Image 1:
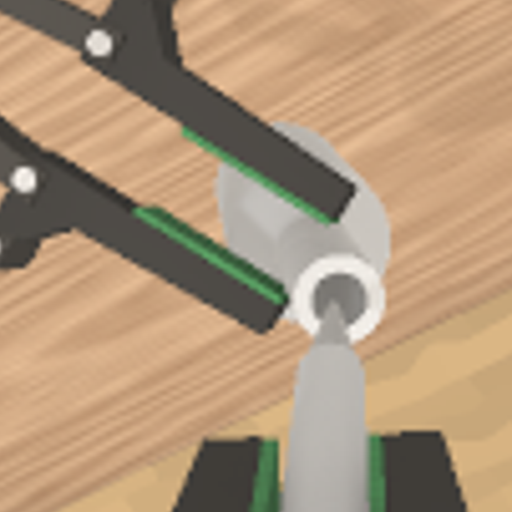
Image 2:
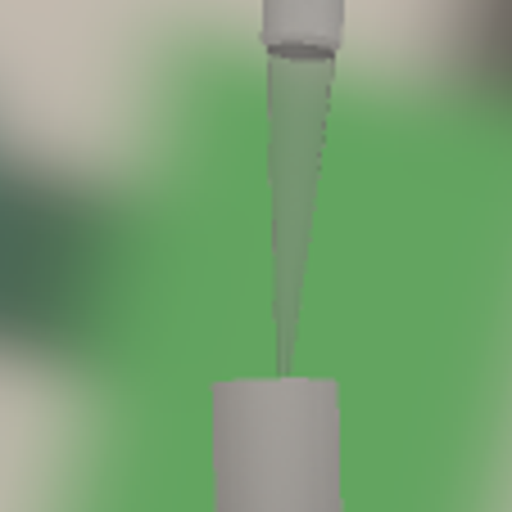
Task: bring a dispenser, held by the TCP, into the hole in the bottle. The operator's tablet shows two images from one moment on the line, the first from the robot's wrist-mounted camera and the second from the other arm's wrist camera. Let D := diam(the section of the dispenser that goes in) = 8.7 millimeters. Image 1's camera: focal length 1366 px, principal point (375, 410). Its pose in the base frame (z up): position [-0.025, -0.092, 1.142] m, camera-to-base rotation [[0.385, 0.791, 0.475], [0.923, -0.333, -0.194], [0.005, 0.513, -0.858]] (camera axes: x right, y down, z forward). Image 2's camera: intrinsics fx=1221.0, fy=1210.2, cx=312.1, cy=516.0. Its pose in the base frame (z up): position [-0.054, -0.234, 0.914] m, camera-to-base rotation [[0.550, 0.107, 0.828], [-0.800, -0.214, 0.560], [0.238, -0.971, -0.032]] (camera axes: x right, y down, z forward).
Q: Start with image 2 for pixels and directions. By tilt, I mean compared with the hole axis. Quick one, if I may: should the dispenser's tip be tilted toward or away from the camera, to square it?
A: Toward

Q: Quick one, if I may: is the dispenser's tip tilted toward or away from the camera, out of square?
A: Away

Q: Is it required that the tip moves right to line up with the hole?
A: No
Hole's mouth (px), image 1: (339, 300)
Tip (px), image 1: (333, 305)
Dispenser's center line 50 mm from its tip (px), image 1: (329, 394)
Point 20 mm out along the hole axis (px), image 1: (354, 328)
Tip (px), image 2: (283, 374)
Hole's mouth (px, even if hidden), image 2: (274, 383)
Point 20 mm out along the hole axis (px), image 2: (270, 228)
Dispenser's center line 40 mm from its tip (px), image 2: (301, 52)
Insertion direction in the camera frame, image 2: [0.03, 1.00, 0.04]
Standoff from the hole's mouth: 1 mm
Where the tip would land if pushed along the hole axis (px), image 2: (283, 382)
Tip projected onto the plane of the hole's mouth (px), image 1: (332, 304)
